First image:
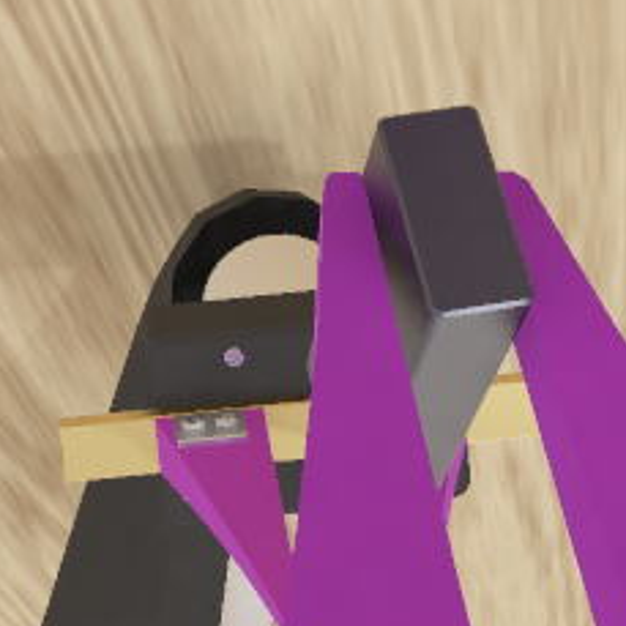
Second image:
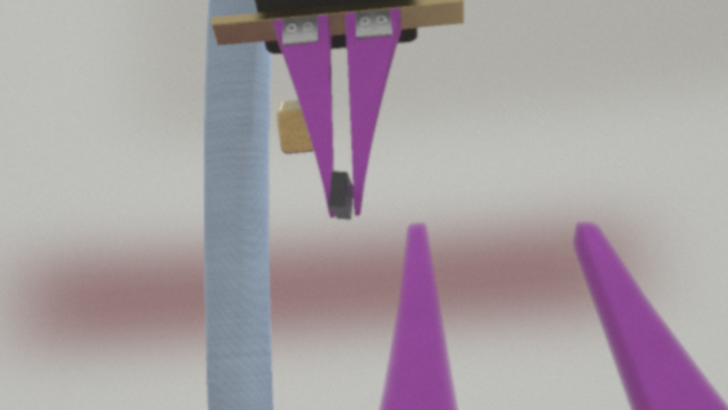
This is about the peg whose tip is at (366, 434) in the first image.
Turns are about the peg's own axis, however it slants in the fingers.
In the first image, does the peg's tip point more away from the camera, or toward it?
away
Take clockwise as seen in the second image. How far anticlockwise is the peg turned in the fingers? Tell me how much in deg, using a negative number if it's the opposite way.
-9
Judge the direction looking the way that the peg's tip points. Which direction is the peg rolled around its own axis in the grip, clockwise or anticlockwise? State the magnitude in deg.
anticlockwise, 9 degrees
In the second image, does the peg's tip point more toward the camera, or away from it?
toward
